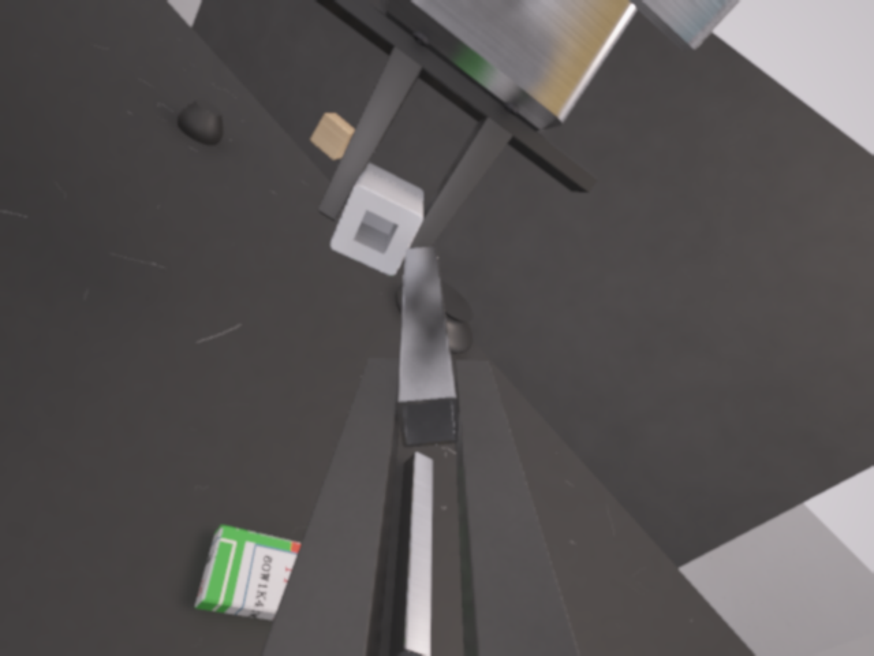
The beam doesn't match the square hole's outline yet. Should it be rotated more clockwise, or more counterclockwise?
It should be rotated more clockwise.

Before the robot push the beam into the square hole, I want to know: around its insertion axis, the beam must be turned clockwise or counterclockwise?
Clockwise

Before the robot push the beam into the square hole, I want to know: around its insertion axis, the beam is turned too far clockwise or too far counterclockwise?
Too far counterclockwise

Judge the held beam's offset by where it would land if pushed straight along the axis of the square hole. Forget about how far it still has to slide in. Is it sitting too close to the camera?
No

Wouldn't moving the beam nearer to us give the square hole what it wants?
Yes

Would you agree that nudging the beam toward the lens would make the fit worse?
No

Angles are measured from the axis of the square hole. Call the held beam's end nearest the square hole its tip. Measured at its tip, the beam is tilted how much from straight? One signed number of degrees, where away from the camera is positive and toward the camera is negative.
+2°

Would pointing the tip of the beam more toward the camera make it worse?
No

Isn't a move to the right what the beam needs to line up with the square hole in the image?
No

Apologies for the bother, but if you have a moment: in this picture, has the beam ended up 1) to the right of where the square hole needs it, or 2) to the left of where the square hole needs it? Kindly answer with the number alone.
1

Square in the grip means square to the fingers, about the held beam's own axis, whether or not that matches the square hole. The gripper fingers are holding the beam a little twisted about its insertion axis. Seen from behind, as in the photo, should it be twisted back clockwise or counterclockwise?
Clockwise

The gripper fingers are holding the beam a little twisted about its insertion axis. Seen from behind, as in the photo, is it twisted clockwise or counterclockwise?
Counterclockwise

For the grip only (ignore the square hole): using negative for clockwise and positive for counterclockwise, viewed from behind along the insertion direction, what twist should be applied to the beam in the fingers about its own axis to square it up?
-6°
